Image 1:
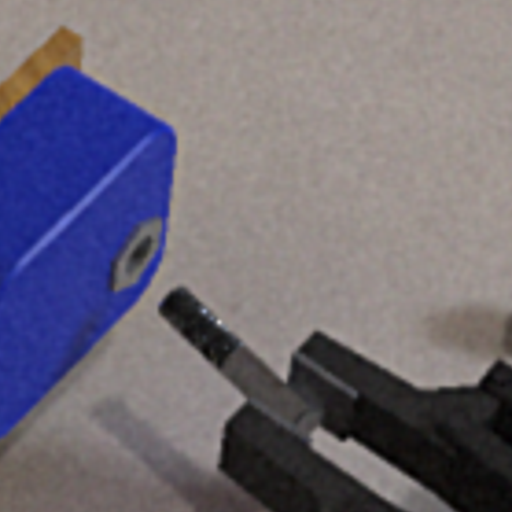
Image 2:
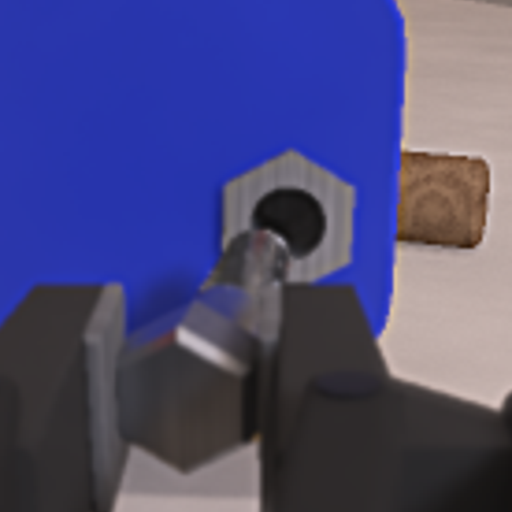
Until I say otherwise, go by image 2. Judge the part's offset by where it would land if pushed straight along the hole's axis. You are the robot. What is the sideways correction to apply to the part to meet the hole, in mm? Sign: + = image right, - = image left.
+3.6 mm

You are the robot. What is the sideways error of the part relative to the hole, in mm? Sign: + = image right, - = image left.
-3.6 mm

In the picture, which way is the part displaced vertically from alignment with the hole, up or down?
Down

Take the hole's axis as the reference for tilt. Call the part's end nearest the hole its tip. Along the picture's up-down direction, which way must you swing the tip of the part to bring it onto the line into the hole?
Downward

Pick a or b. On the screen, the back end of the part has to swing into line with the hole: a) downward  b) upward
b

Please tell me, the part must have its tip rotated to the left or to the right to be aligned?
To the left.
